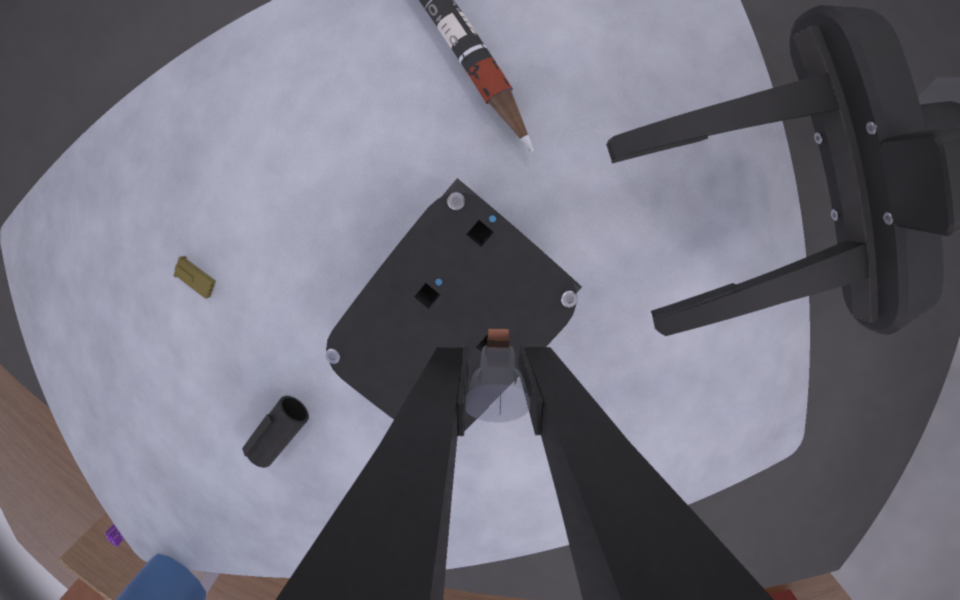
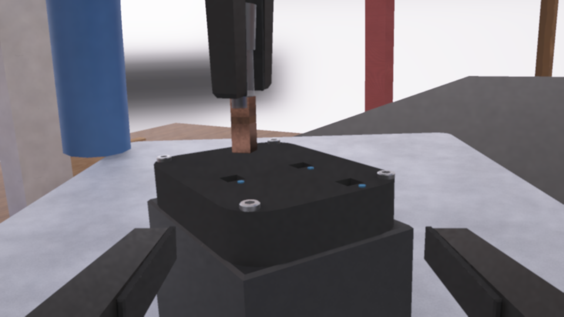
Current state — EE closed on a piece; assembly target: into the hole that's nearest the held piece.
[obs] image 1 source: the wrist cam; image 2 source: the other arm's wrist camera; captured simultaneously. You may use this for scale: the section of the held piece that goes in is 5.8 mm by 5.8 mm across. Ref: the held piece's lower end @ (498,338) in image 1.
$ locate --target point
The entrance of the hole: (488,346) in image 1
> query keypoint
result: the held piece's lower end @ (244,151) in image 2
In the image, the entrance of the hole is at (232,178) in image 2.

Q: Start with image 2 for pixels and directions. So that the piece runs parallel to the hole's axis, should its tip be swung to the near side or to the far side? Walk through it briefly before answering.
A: If it were straight, the piece would be seen about 77° from end-on
It's seen about 80° from end-on
Its back end leans 80 - 77 = 3° to the far side, so its tip points to the near side
Final answer: Far side
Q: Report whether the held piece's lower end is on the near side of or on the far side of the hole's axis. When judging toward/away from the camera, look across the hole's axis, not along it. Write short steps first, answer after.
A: Image 2: tip at (244,151), hole at (232,178)
Image 1: tip at (498,338), hole at (488,346)
Let g be the gap along the axis, d the offset away from image 2's camera, and s the offset to the right in image 2
s ≈ 4.3 mm
In image 2 it looks 7.8 mm out along the axis: 0.96 g + 0.27 d = 7.8
In image 1 it looks 2.9 mm across the axis (right is positive): -0.94 d - 0.34 s = 2.9
Solving: g = 9.4 mm, d = -4.6 mm
Final answer: Near side
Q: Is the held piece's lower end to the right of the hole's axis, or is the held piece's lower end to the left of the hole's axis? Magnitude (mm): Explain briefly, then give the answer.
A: Tip at (244,151), hole at (232,178)
Gap along the axis ≈ 9.4 mm
Pushed straight in, it lands at (246,181)
Its miss has a component of 14.1 px right
Scale that way ≈ 3.27 px/mm
Offset = 14.1 / 3.27 = 4.3 mm
Final answer: 4.3 mm right
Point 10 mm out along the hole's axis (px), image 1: (489,357)
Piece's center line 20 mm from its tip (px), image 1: (497,363)
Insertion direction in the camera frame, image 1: [0.01, -0.20, 0.98]
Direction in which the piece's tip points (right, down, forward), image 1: [0.05, -0.20, 0.98]
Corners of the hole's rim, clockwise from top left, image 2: (219,177), (236,174), (245,178), (227,182)
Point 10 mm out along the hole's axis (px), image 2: (230,146)
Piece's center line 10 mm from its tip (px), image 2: (243,118)
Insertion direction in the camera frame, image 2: [0.03, 0.97, 0.23]
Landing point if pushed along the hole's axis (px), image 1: (497,329)
